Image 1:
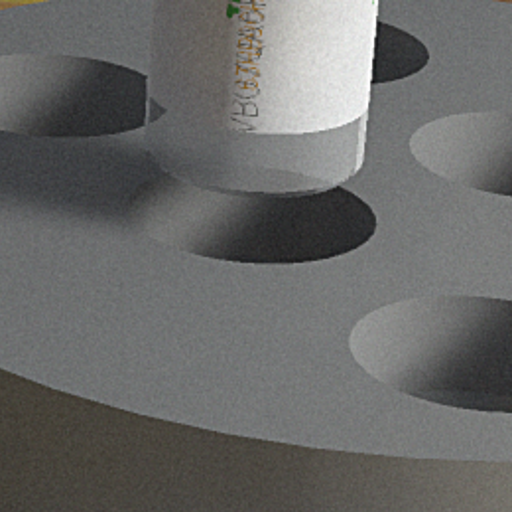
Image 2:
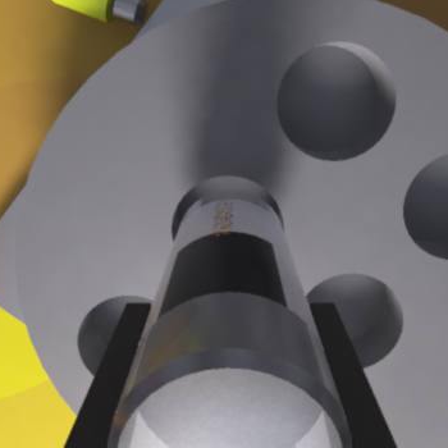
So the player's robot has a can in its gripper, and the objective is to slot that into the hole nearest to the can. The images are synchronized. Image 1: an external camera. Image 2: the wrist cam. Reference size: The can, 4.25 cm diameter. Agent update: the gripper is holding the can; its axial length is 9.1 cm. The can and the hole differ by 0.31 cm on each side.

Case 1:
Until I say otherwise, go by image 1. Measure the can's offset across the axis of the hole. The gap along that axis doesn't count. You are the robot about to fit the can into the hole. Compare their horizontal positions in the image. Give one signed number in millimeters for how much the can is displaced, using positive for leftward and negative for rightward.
+1 mm

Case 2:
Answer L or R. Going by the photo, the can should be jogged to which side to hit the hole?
R

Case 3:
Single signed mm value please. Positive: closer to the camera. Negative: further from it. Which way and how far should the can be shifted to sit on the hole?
1

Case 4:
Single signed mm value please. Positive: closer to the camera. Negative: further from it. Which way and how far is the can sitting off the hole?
-1

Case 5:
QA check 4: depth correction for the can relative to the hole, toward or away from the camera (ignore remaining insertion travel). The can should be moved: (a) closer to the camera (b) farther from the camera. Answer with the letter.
a
